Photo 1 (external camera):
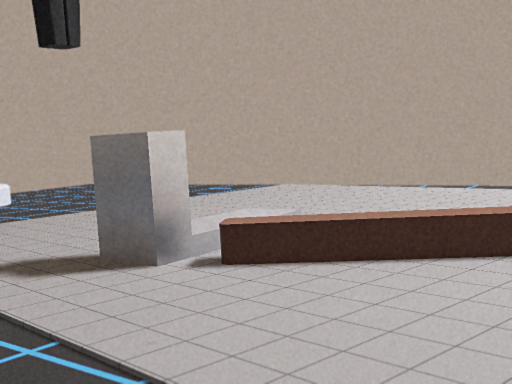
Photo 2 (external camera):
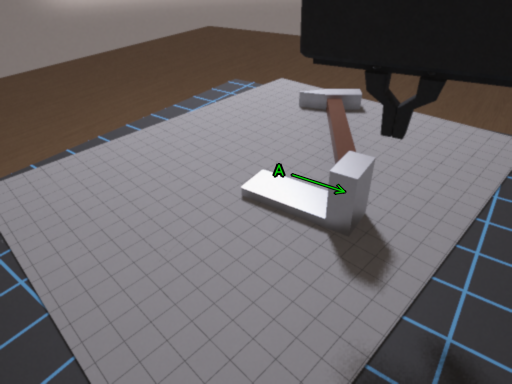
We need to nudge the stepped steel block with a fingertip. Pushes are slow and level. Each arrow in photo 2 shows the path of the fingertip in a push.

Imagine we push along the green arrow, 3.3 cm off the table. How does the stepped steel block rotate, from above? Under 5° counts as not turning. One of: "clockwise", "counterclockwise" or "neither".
neither
